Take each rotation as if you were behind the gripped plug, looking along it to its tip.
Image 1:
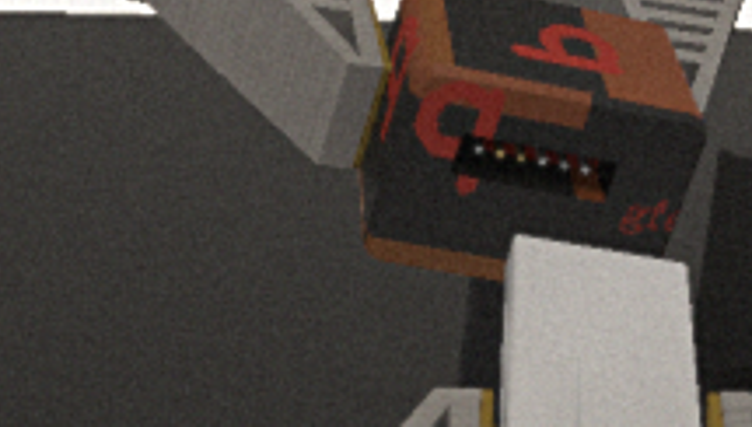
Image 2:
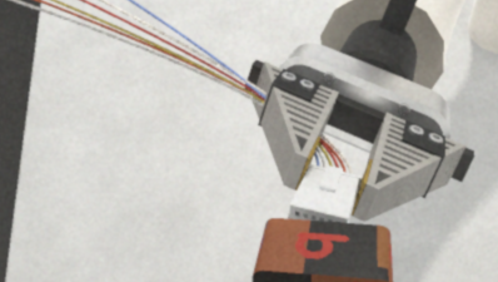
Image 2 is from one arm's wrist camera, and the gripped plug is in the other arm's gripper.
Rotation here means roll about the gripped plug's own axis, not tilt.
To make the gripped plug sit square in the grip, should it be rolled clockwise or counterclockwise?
Counterclockwise
